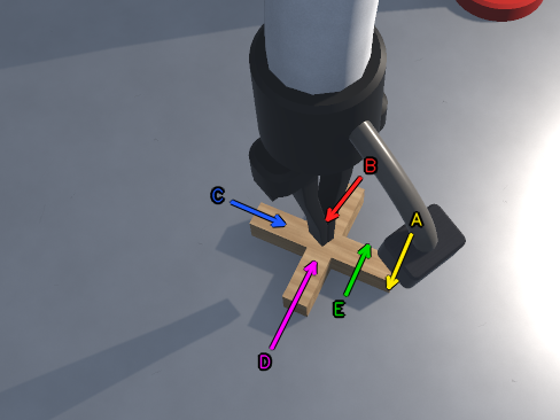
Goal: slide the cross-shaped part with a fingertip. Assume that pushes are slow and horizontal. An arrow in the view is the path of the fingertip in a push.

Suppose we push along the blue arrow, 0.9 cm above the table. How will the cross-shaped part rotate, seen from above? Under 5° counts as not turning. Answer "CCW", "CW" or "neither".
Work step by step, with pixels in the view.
The push goes from [232, 202] to [283, 224].
In the view, it goes mostly right.
The center of mass is at [324, 247].
The push's line passes through the center of mass.
Pushing right, through the center of mass, slides it with almost no turn.
Answer: neither
